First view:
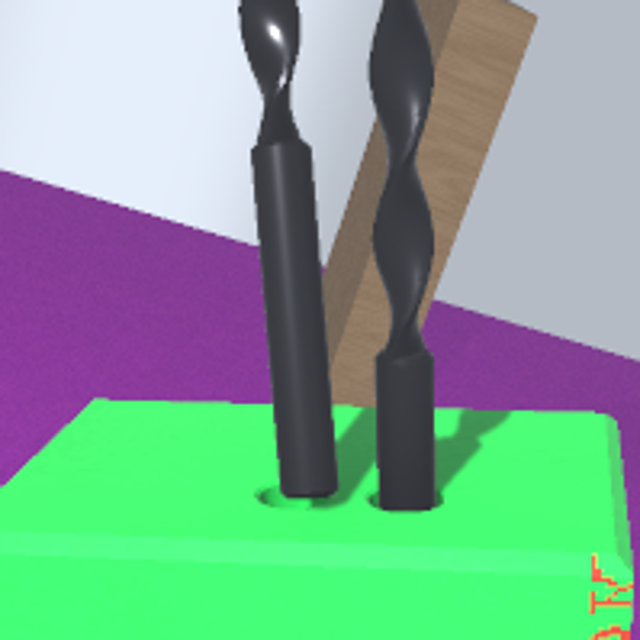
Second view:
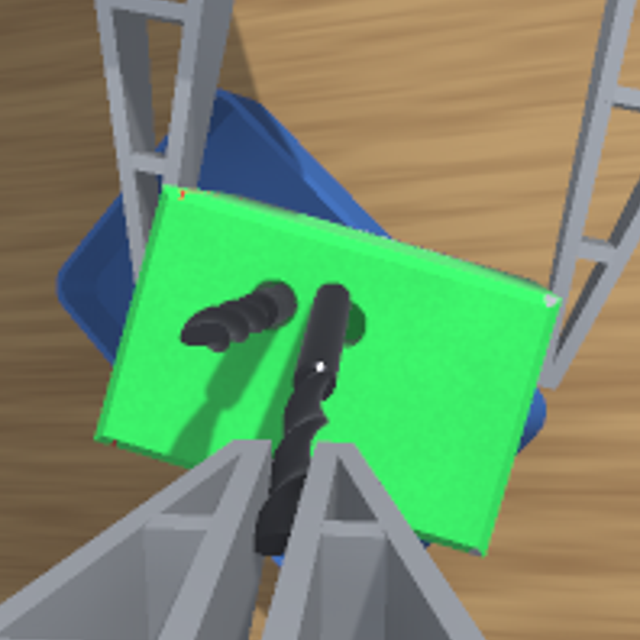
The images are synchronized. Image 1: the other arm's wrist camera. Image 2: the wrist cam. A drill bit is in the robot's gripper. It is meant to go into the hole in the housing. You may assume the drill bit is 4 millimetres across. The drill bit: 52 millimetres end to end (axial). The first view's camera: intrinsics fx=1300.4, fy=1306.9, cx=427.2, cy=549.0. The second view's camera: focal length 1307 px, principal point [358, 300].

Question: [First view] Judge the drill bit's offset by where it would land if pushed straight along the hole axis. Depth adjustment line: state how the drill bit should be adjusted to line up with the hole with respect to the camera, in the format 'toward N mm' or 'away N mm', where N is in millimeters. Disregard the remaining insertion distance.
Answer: away 3 mm
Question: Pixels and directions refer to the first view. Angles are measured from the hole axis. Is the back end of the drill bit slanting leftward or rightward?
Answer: It slants leftward.
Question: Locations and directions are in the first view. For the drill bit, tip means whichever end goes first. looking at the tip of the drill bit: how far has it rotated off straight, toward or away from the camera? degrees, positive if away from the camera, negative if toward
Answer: -17°
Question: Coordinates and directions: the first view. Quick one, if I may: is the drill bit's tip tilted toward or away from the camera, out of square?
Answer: Toward
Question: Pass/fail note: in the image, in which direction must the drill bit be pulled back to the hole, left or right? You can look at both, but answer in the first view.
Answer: Left
